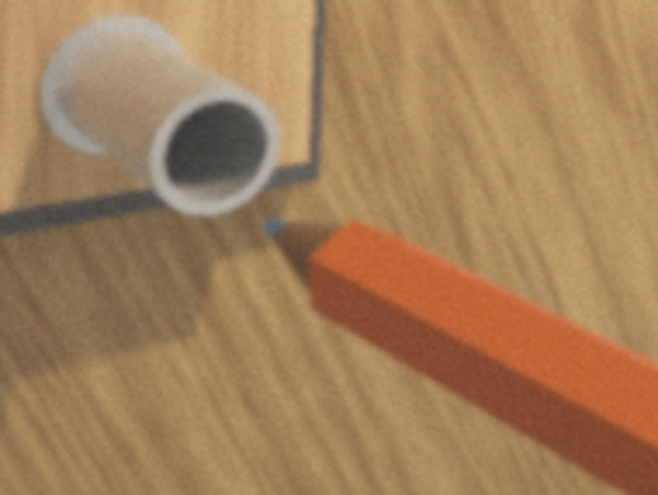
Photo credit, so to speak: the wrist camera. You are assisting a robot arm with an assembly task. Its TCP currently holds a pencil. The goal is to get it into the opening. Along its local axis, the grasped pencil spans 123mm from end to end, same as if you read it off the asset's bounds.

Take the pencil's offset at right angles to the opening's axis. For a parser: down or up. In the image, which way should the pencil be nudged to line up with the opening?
up

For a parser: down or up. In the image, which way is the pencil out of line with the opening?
down

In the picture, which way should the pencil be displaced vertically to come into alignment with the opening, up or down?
Up

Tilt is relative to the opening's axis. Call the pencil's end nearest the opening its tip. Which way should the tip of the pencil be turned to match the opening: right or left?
Right

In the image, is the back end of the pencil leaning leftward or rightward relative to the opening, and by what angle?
Rightward, 7°
